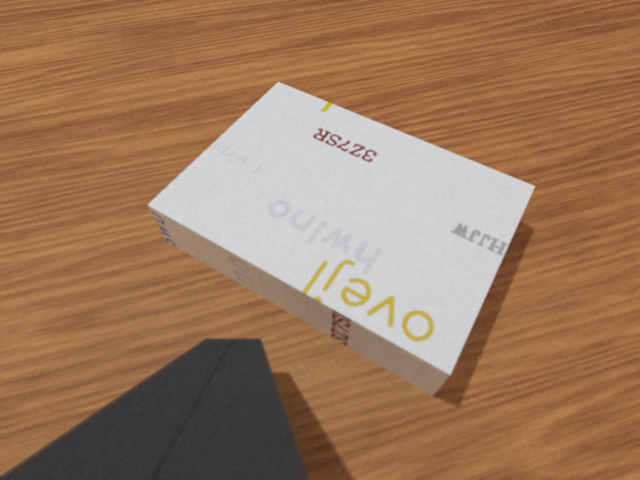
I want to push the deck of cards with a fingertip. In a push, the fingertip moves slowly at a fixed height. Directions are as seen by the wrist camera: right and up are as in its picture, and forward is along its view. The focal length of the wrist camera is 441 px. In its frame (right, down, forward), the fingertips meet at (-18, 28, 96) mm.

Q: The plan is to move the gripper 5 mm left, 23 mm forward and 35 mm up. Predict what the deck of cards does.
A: It slides, and turns clockwise by about 25° (seen from above).

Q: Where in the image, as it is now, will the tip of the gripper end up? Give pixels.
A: (235, 213)

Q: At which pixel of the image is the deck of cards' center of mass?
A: (343, 214)

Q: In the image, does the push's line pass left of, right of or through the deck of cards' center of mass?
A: Left of it
